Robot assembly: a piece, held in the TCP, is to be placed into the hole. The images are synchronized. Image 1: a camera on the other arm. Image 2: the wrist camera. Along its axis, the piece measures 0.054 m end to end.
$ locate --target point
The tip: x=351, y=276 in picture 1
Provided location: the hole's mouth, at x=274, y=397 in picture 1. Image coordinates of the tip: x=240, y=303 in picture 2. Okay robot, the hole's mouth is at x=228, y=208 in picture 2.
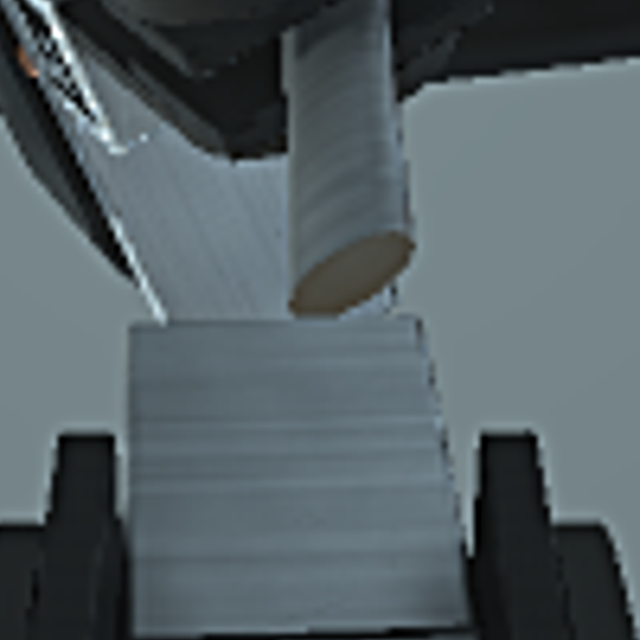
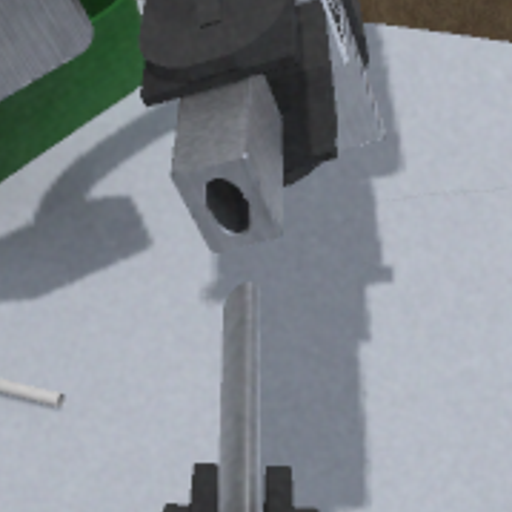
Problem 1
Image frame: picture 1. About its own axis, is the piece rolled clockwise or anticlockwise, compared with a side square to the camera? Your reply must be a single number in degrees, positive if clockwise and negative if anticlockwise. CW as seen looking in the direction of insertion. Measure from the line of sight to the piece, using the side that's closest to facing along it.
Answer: 34
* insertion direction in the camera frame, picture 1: [0.05, 0.38, -0.92]

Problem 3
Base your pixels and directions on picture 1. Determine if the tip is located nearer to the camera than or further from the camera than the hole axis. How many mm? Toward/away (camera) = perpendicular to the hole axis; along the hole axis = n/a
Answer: 0.7 mm further
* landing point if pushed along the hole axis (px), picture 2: x=243, y=234
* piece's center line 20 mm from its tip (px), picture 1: x=341, y=110

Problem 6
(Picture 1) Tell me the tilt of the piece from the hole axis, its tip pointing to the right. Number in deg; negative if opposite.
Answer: -3

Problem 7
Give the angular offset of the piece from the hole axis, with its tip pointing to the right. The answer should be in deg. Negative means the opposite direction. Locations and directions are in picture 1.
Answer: -3

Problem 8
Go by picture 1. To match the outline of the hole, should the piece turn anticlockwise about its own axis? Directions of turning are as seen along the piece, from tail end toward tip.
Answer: yes

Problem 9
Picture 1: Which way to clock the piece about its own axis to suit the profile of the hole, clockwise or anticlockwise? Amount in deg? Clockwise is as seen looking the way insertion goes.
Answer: 38 degrees anticlockwise
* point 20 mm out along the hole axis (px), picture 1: x=258, y=201
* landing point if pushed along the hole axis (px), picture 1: x=369, y=397
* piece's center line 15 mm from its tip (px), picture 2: x=239, y=410

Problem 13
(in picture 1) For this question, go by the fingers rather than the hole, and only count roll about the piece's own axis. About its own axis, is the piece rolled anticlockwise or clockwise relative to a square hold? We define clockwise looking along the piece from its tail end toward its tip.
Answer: clockwise
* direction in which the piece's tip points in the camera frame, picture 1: [0.00, 0.39, -0.92]
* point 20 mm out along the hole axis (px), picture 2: x=222, y=332
